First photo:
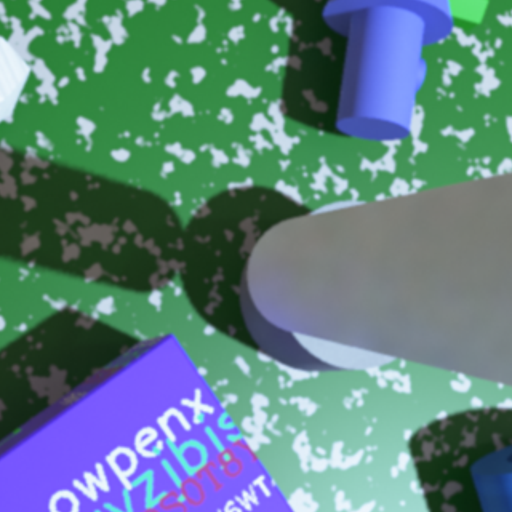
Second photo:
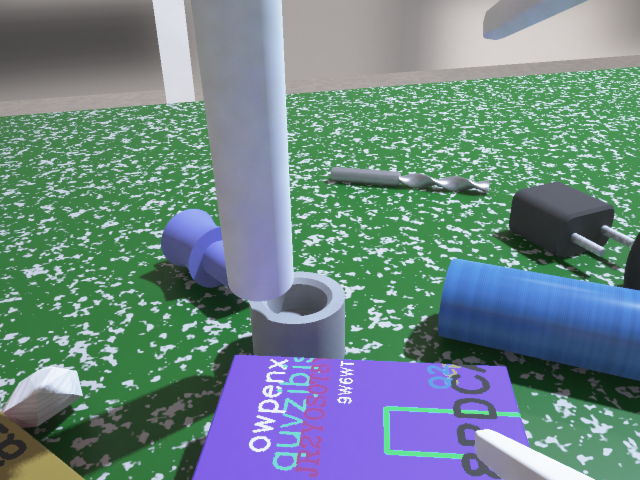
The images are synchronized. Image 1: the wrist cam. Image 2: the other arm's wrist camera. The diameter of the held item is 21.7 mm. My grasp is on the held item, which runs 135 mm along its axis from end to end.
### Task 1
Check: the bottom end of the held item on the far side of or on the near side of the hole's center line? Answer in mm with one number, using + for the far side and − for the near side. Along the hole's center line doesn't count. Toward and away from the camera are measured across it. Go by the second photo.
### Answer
-12
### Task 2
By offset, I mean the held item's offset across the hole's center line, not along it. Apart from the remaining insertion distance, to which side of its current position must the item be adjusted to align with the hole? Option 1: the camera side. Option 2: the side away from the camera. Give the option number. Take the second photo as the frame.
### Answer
2
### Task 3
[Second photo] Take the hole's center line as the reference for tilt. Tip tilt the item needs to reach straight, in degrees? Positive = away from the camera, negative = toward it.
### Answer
-9°
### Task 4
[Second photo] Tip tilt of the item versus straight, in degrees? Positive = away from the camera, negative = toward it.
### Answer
+9°
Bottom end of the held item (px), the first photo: (304, 275)
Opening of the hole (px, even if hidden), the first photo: (356, 284)
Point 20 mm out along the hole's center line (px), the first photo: (398, 273)
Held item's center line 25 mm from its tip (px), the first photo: (339, 276)
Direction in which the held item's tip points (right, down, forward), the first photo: [-0.18, -0.02, 0.98]
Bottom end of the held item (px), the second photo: (260, 279)
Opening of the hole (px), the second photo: (297, 295)
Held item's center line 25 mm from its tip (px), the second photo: (255, 216)
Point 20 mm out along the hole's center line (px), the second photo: (295, 247)
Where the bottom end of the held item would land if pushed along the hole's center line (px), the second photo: (263, 317)
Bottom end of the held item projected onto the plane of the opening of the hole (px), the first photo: (277, 283)
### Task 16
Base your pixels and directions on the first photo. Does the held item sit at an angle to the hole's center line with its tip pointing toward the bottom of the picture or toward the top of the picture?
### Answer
Up
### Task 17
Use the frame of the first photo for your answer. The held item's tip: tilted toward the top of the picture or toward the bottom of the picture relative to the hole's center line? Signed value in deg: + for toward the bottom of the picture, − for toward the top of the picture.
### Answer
-4
